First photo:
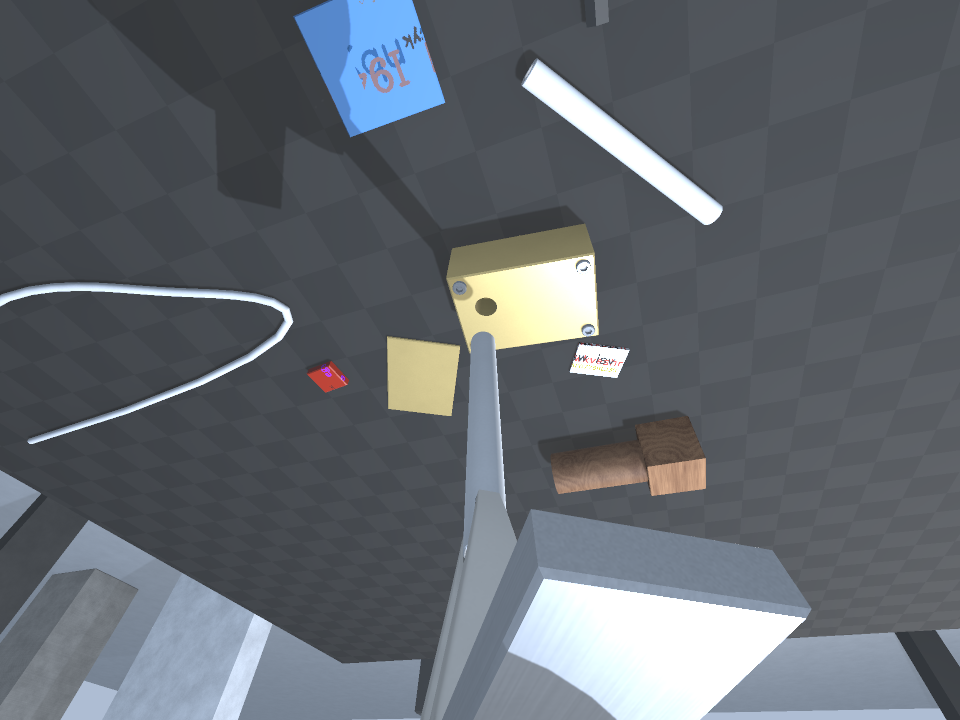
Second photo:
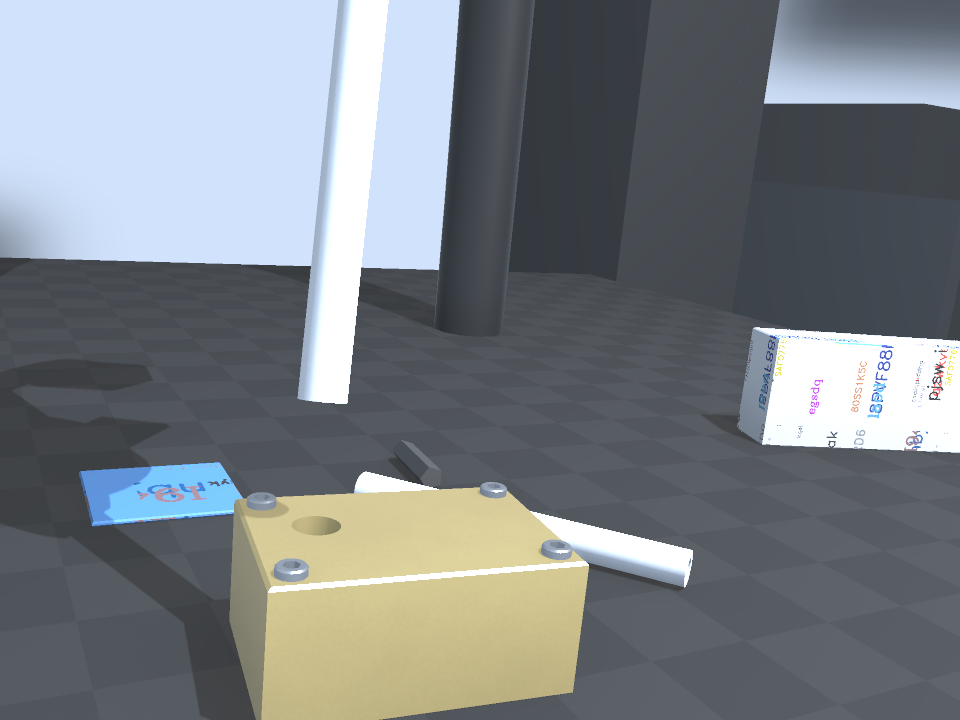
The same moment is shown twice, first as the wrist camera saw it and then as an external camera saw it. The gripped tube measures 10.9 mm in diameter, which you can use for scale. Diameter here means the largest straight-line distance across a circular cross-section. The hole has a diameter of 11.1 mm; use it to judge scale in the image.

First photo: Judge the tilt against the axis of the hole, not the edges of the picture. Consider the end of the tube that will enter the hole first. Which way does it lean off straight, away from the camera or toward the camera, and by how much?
Away from the camera, 12°
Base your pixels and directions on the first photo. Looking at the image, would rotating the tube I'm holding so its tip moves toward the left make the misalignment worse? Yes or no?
Yes
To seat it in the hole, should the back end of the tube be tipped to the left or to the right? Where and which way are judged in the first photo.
left
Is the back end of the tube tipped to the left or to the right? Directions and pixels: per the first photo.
right
